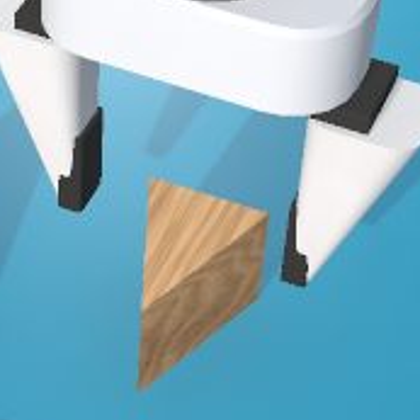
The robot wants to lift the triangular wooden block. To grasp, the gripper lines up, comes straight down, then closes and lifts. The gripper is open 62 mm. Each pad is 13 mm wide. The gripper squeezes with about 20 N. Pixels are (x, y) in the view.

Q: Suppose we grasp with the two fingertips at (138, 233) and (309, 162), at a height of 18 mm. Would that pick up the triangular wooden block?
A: No.
